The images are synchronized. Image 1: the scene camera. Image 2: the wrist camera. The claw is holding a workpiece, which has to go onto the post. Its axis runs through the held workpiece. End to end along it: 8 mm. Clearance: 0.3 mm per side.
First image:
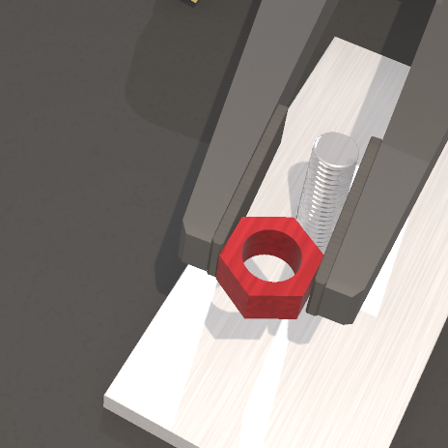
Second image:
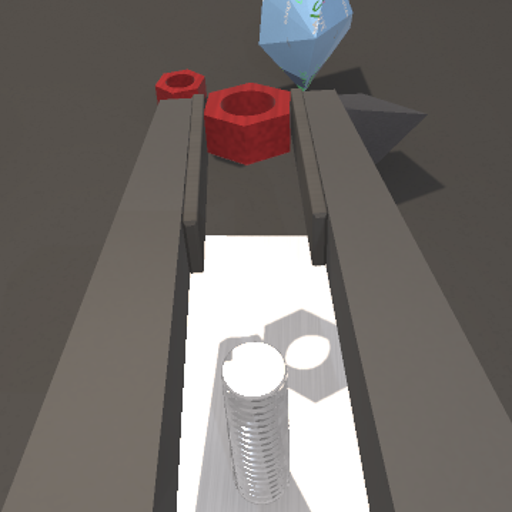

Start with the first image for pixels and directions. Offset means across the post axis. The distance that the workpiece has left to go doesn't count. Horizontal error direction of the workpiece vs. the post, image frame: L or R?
L
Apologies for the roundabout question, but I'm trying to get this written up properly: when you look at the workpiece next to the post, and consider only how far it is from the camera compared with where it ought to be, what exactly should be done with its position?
Move it farther from the camera
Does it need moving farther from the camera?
Yes.
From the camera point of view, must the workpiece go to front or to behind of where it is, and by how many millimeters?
To behind, 43.7 mm
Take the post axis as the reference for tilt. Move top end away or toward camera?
away
